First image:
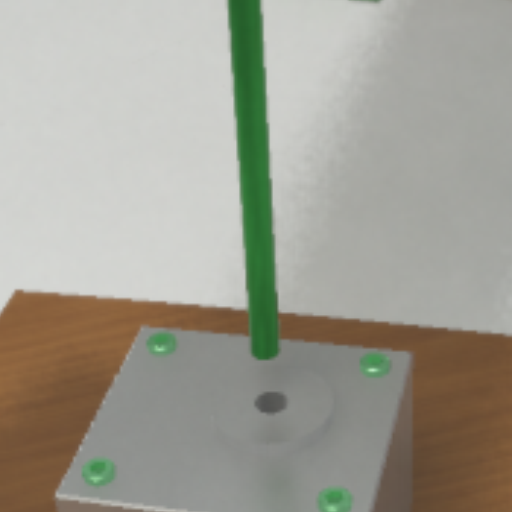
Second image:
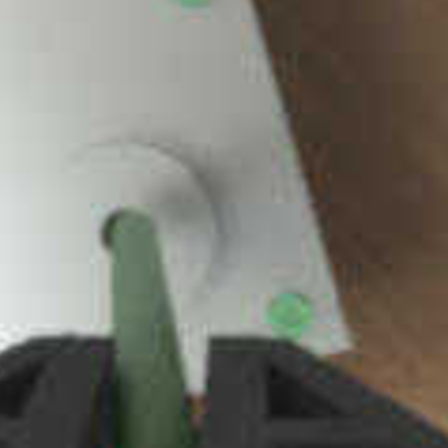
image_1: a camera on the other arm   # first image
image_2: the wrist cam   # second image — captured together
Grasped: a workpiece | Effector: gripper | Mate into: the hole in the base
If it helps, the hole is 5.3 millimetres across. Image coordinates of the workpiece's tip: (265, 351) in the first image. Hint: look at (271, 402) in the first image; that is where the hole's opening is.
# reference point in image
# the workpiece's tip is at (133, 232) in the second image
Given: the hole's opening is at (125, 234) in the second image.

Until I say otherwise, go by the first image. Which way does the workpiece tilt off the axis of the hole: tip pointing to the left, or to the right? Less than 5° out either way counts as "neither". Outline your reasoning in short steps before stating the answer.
Tip at (265, 351)
50 mm back along its center line: (246, 43)
If it were straight, that would be at (238, 49)
The difference has a component of 8.9 px to the right
At about 7.66 px/mm, that's 8.9 / 7.66 = 1.2 mm
Its tail end leans asin(1.2 / 50) = 1° that way, so its tip points to the left
So: neither

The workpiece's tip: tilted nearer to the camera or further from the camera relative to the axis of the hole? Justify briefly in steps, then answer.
Tip at (265, 351)
50 mm back along its center line: (246, 43)
If it were straight, that would be at (238, 49)
The difference has a component of 6.2 px further from the camera
At about 3.08 px/mm, that's 6.2 / 3.08 = 2.0 mm
Its tail end leans asin(2.0 / 50) = 2° that way, so its tip points nearer to the camera
So: nearer

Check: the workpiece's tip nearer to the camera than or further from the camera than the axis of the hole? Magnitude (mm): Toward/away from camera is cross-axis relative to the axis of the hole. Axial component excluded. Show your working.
Tip at (265, 351), hole at (271, 402)
Gap along the axis ≈ 8.9 mm
Pushed straight in, it lands at (269, 395)
Its miss has a component of 6.8 px further from the camera
Scale that way ≈ 4.12 px/mm
Offset = 6.8 / 4.12 = 1.7 mm
So: 1.7 mm further
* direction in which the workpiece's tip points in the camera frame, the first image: [0.05, 0.77, 0.64]
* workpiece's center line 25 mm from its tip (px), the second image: (137, 263)
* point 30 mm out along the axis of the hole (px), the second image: (112, 271)
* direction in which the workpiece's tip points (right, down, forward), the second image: [-0.08, -0.21, 0.97]
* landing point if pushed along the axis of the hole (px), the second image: (136, 223)

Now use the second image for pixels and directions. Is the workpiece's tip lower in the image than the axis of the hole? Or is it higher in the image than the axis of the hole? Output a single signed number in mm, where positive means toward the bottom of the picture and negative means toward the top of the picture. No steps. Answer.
-1.1
